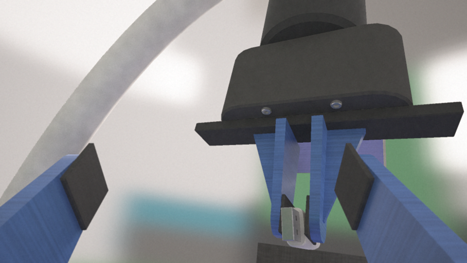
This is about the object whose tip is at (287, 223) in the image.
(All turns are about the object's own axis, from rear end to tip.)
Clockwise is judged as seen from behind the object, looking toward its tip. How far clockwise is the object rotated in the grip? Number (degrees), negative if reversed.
6
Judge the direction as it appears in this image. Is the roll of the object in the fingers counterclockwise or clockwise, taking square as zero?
Counterclockwise
